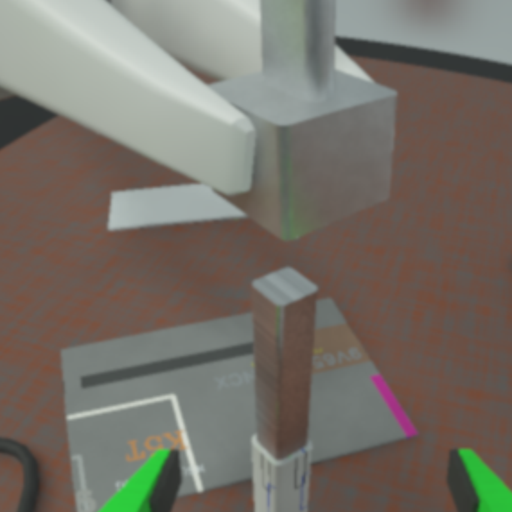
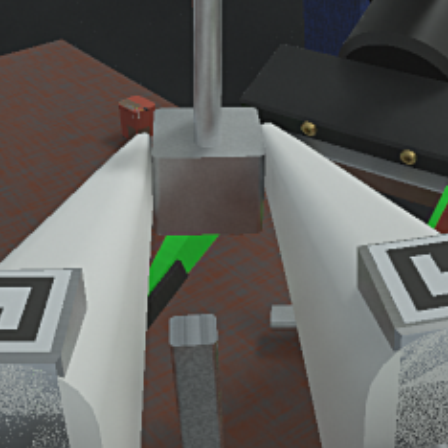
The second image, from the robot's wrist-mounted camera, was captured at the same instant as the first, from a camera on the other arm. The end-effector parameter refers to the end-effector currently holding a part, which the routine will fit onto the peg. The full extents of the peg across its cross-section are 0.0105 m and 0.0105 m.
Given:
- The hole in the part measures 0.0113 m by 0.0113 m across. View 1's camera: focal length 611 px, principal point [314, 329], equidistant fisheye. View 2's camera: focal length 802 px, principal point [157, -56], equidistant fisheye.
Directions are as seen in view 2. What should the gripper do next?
Swing the part's tail end 4° left, pivoting on its lower end. Move the part 5.1 mm left and 9.6 mm to the near side. Then push it straight on.
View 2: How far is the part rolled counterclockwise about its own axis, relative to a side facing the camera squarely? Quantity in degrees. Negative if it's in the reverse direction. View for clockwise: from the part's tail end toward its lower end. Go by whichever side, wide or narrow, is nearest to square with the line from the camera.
+2
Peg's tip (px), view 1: [284, 285]
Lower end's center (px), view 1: [299, 192]
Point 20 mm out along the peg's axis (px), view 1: [286, 200]
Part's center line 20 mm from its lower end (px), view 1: [297, 80]
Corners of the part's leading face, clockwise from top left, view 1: [208, 189], [309, 153], [393, 198], [285, 244]
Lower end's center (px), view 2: [206, 206]
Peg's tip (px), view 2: [193, 329]
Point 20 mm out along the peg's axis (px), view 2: [186, 260]
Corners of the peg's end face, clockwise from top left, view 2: [169, 316], [215, 313], [217, 343], [169, 346]
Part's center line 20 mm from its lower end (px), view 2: [207, 125]
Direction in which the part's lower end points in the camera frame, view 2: [0.02, 0.97, 0.24]
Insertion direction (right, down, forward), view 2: [0.09, 0.97, 0.24]
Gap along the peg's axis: 27.0 mm
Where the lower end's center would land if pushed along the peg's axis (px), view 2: [213, 301]
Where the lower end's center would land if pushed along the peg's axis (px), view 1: [294, 318]
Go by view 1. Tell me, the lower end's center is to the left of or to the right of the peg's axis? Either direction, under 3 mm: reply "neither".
neither
